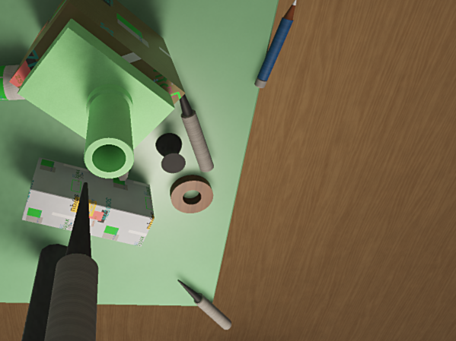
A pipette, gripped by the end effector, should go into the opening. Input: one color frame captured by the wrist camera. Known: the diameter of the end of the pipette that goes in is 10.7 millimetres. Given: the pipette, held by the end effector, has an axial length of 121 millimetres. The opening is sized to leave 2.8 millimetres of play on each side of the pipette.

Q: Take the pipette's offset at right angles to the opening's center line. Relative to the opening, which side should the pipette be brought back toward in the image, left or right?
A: Right

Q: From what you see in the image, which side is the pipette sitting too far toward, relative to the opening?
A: The left

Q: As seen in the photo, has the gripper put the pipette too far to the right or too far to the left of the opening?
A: It has put it too far to the left.

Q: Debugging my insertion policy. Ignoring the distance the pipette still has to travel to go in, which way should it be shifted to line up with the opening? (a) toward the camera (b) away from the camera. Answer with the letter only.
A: a

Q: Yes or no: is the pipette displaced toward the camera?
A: No

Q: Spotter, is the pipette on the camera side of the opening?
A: No
